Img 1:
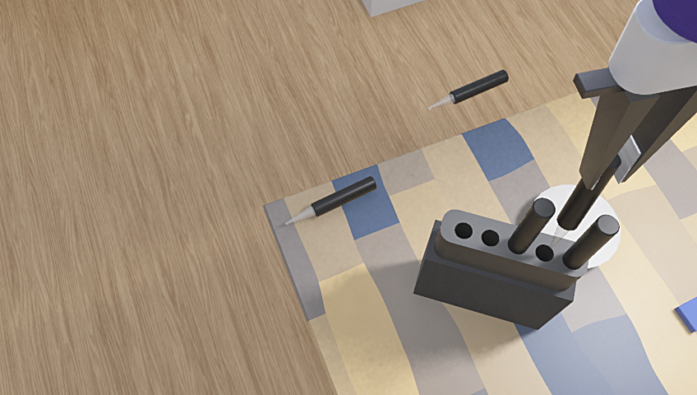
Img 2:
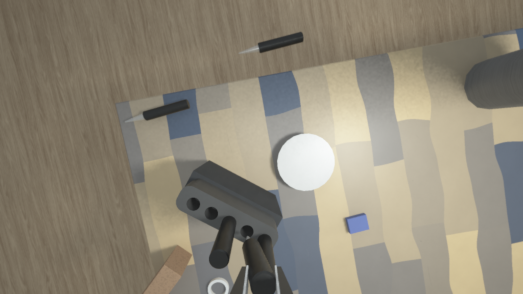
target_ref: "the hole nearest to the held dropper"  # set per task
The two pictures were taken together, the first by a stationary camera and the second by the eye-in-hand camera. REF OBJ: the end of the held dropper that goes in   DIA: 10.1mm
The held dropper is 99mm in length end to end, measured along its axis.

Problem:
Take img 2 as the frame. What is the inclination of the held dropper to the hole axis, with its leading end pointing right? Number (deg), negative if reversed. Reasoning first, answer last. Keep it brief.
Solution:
Leading end at (247, 237)
50 mm back along its center line: (253, 254)
If it were straight, that would be at (245, 267)
The difference has a component of 7.0 px right
At about 1.32 px/mm, that's 7.0 / 1.32 = 5.3 mm
Its rear end leans asin(5.3 / 50) = 6° that way, so its leading end points left
Final answer: -6
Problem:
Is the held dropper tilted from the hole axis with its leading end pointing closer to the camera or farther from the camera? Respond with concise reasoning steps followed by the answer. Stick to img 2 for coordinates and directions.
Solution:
Leading end at (247, 237)
50 mm back along its center line: (253, 254)
If it were straight, that would be at (245, 267)
The difference has a component of 12.1 px closer to the camera
At about 1.28 px/mm, that's 12.1 / 1.28 = 9.5 mm
Its rear end leans asin(9.5 / 50) = 11° that way, so its leading end points farther from the camera
Final answer: Farther
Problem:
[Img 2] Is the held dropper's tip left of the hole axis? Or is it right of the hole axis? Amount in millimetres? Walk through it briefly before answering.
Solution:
Leading end at (247, 237), hole at (246, 231)
Gap along the axis ≈ 12.2 mm
Pushed straight in, it lands at (248, 231)
Its miss has a component of 1.1 px right
Scale that way ≈ 0.98 px/mm
Offset = 1.1 / 0.98 = 1.1 mm
Final answer: Right, 1.1 mm
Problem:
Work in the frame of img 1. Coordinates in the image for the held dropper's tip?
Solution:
(551, 246)
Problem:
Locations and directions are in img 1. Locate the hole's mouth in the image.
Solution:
(544, 253)
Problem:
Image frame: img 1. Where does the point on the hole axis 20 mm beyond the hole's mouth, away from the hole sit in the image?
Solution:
(552, 243)
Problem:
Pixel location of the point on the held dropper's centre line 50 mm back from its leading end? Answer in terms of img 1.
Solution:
(577, 206)
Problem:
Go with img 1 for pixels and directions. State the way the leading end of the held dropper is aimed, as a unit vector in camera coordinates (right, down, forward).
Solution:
[-0.08, 0.60, 0.79]
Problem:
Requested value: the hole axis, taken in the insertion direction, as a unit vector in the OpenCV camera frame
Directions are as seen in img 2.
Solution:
[-0.03, -0.07, 1.00]
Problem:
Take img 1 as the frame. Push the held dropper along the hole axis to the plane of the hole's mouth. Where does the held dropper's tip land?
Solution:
(546, 252)
